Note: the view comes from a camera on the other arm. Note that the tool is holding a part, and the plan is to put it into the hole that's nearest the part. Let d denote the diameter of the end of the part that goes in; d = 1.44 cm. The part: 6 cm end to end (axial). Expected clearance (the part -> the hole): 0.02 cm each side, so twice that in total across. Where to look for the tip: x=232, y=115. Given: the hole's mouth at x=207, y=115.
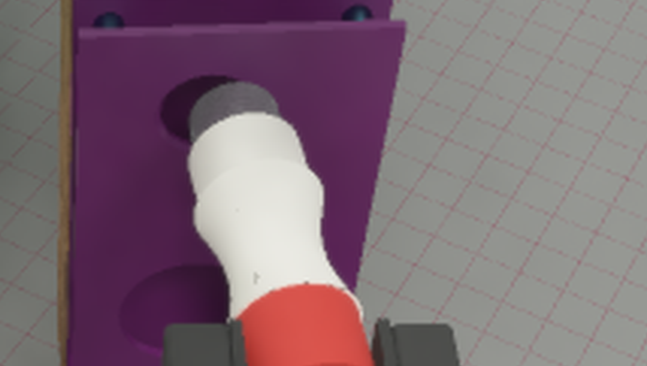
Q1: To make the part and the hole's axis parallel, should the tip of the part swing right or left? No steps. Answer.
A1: right
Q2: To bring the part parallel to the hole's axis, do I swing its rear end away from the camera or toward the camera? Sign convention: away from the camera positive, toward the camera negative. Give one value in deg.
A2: -1
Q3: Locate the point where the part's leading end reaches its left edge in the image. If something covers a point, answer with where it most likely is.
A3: x=190, y=125
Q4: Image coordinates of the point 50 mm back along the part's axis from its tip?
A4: x=301, y=351
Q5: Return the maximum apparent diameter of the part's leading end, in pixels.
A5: 86 px
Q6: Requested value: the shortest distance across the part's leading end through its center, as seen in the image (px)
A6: 62 px
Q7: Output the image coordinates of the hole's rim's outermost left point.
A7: x=161, y=124
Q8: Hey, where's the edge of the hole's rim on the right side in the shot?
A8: x=253, y=105
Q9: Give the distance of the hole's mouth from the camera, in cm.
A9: 29.1 cm
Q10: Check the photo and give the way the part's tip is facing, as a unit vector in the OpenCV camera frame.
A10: [-0.17, -0.77, 0.62]
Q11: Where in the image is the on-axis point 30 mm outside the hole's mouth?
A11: x=233, y=251
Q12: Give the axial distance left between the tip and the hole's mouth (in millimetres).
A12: 1 mm
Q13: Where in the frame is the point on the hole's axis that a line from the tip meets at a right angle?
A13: x=207, y=117
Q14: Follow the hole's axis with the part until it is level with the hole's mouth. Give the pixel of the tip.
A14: x=231, y=113
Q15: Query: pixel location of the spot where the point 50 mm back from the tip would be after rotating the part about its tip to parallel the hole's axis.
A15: x=280, y=353
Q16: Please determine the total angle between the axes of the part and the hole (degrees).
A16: 3°
